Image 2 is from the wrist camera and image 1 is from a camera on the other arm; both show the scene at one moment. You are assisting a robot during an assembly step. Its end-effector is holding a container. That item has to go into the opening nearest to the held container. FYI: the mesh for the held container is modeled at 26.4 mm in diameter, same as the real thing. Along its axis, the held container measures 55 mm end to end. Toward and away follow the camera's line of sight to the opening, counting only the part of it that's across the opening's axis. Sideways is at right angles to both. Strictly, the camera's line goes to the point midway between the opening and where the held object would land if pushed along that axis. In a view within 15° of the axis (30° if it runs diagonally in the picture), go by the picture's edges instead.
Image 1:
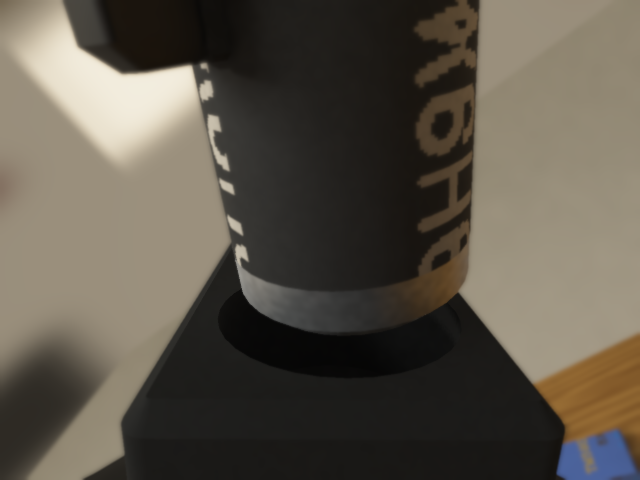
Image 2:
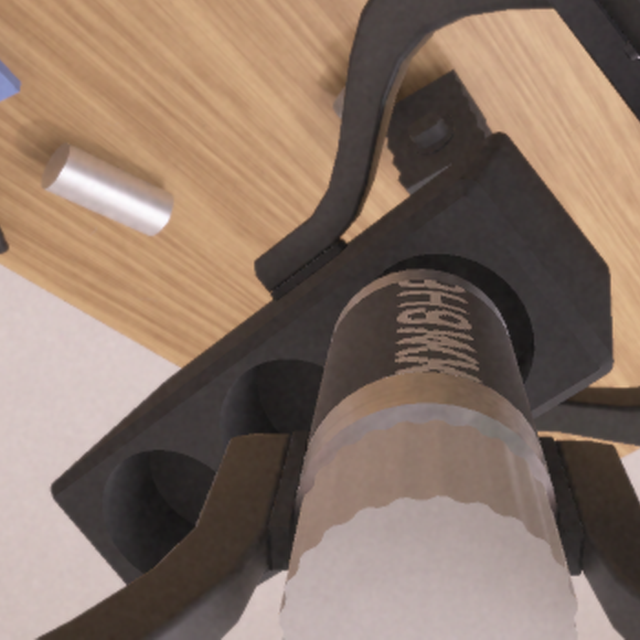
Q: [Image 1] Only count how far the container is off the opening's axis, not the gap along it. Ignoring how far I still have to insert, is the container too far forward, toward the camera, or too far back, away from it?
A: It's too far back.
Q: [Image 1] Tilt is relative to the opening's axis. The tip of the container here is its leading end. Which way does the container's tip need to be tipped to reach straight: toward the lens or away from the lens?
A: Toward the lens, by 11°.
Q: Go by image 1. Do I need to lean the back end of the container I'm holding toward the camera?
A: No.
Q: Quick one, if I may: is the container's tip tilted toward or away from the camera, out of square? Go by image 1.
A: Away
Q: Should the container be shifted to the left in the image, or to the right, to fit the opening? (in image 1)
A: It should be shifted to the left.
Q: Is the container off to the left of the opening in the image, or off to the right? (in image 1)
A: It's off to the right.
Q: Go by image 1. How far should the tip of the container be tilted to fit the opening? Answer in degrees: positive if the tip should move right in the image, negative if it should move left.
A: -7°
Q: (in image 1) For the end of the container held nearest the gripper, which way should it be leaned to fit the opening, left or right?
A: right
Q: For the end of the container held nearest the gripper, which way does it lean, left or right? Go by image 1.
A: left
